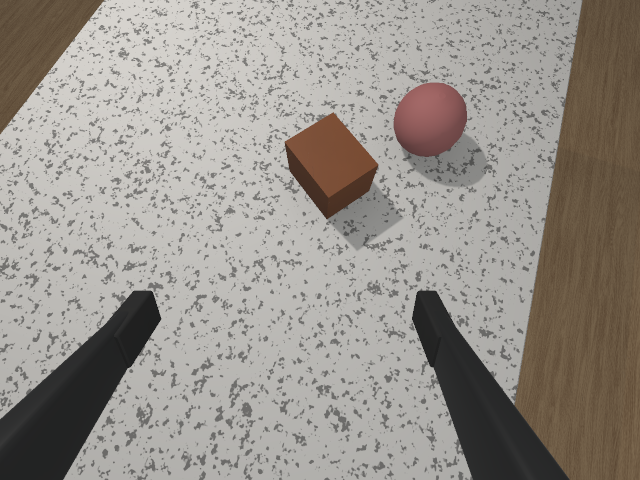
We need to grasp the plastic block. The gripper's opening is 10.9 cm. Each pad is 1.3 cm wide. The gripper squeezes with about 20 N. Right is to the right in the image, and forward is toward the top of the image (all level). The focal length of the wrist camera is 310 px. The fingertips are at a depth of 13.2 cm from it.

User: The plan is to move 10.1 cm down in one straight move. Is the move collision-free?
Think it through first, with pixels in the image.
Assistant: Path of the gripper's tip: [286, 305] to [299, 316]
Height above the table: 15.4 cm to 5.3 cm
Nothing is in the way.
Answer: Yes.
